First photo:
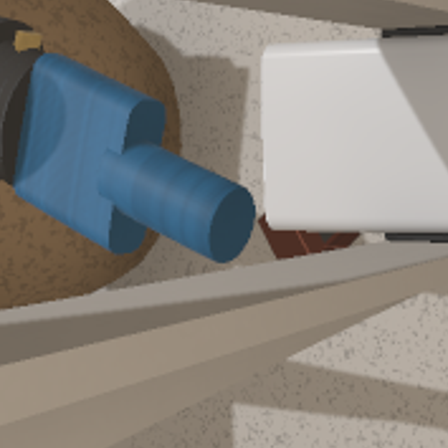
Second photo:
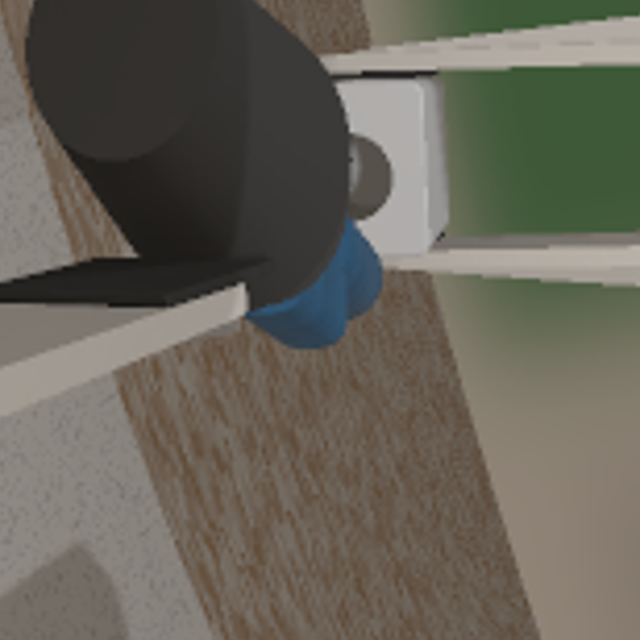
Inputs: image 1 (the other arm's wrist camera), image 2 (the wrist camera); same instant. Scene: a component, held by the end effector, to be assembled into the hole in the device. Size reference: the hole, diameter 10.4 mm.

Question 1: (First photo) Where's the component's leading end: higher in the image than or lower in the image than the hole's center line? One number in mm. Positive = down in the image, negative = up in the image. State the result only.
10.1

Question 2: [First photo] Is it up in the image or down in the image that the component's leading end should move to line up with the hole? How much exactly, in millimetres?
Up, 10.1 mm

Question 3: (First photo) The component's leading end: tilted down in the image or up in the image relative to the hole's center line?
Down

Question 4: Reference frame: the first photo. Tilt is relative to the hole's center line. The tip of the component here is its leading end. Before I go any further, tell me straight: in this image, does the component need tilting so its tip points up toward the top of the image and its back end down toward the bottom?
Yes
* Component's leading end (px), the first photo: [232, 225]
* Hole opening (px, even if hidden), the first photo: [303, 142]
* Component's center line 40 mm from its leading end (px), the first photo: [44, 128]
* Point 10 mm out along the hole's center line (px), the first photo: [241, 143]
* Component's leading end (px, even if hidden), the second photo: [338, 277]
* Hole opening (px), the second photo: [349, 177]
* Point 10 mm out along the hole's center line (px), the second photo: [337, 184]
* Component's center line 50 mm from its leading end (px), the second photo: [238, 169]
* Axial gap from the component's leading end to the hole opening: 12.1 mm
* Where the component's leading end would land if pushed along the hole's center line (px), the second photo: [353, 263]
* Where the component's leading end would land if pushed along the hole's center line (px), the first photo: [307, 227]

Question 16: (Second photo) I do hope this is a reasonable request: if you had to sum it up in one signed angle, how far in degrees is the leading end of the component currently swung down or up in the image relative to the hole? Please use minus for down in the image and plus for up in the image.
-18°

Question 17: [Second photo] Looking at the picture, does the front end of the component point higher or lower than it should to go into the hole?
lower
